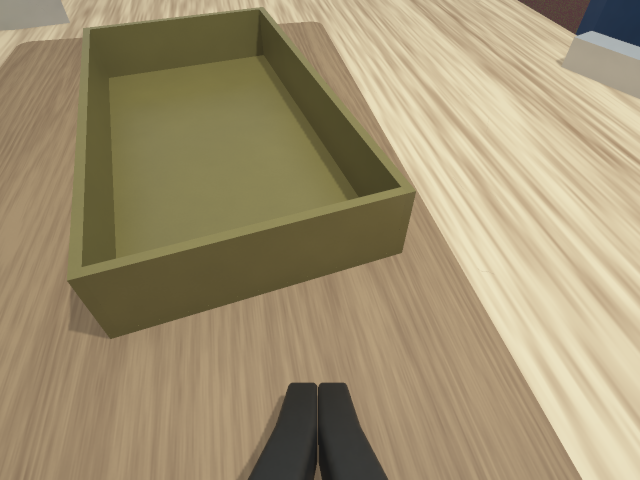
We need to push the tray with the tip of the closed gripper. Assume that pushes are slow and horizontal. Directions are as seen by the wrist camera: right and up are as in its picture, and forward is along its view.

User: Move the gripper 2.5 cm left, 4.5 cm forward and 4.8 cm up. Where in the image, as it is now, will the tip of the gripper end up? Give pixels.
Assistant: [257, 244]

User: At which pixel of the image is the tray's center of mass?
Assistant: [214, 130]

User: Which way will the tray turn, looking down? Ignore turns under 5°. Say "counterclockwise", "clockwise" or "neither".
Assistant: neither
